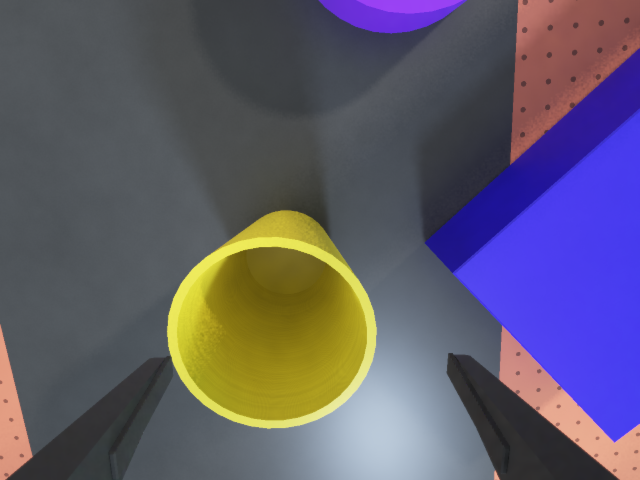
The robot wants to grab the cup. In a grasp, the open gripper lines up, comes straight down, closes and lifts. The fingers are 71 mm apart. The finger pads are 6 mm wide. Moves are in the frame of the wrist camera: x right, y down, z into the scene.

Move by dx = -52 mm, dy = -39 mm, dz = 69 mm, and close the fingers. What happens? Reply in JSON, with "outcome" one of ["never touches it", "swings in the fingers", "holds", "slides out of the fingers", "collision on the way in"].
{"outcome": "collision on the way in"}

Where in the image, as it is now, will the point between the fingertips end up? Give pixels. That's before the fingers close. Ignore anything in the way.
(187, 223)
